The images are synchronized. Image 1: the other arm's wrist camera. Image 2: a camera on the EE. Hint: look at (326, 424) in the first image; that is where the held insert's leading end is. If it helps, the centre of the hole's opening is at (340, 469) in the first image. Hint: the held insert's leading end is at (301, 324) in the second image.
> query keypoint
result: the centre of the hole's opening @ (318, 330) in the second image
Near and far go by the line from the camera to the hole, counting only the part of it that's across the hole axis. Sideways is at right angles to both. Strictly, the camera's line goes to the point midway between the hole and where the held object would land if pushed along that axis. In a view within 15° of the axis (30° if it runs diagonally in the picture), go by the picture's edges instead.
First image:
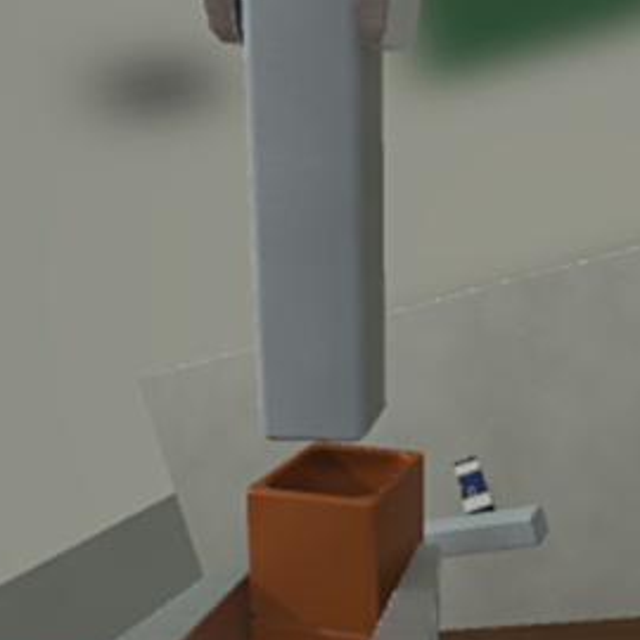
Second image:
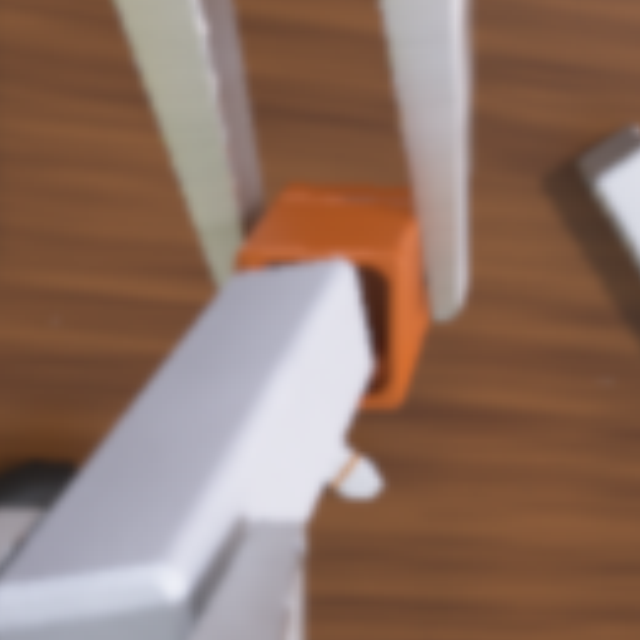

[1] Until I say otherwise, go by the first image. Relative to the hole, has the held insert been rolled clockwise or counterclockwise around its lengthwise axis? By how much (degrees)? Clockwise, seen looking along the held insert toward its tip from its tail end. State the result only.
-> Counterclockwise, 11°
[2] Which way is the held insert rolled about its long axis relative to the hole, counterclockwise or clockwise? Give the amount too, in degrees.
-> Counterclockwise, 11°
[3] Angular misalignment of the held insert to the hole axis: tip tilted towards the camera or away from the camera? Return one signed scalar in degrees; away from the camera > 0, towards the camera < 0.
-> +1
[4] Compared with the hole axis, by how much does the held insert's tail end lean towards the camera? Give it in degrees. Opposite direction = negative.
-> +1
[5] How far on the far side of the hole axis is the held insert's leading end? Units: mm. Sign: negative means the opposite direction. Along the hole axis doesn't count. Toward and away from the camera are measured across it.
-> -4.4
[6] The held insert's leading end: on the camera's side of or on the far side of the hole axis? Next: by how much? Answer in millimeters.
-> Camera's side, 4.4 mm
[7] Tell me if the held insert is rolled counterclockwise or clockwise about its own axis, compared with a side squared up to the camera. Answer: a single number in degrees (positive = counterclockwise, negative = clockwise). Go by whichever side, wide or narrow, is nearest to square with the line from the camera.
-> -17
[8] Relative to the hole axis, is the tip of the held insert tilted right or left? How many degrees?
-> 0°
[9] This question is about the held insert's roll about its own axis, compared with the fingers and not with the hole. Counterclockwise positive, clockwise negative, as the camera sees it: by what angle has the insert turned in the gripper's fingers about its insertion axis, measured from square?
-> 11°
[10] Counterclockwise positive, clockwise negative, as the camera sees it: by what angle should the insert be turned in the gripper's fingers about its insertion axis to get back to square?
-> -11°
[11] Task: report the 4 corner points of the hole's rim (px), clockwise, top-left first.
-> (259, 486), (317, 444), (413, 454), (368, 498)
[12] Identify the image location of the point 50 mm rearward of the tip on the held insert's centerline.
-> (318, 96)
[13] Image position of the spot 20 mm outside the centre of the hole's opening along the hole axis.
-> (339, 351)
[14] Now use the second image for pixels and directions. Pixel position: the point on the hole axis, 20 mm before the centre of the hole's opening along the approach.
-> (283, 399)
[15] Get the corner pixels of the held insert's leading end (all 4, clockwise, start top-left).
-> (235, 279), (346, 262), (366, 368), (256, 384)
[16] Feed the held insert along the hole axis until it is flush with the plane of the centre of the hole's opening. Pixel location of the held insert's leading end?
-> (316, 295)
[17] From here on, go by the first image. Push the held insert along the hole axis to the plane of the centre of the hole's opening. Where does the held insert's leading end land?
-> (327, 481)
